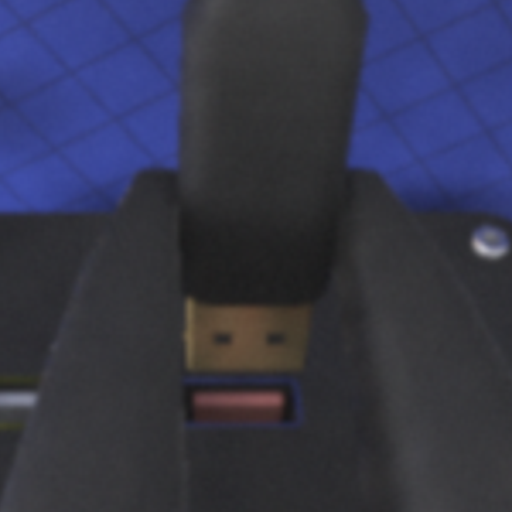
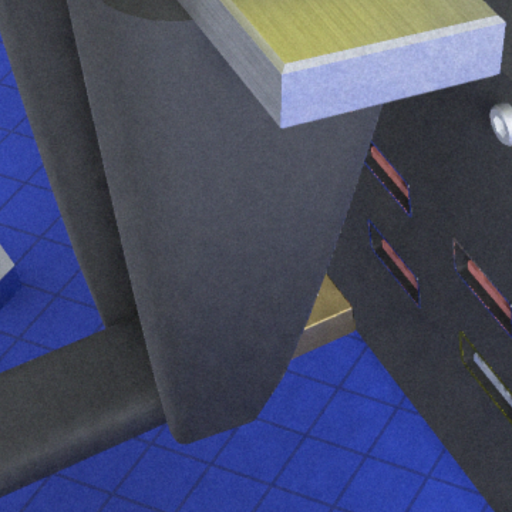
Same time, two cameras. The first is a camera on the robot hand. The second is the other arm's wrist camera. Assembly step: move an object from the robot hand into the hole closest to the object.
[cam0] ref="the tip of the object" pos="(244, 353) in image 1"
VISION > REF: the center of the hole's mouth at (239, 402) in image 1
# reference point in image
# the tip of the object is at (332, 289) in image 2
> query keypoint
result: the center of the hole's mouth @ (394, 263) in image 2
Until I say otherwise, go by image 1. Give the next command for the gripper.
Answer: It's lined up and straight, so guide it straight in.
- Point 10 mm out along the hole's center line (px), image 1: (244, 346)
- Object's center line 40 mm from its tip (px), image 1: (270, 66)
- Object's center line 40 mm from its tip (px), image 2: (21, 425)
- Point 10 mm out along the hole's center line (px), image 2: (323, 294)
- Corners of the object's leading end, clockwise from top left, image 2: (308, 248), (353, 306), (356, 331), (312, 273)
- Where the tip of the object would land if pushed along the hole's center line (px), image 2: (393, 263)
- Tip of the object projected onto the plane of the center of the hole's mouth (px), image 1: (240, 401)
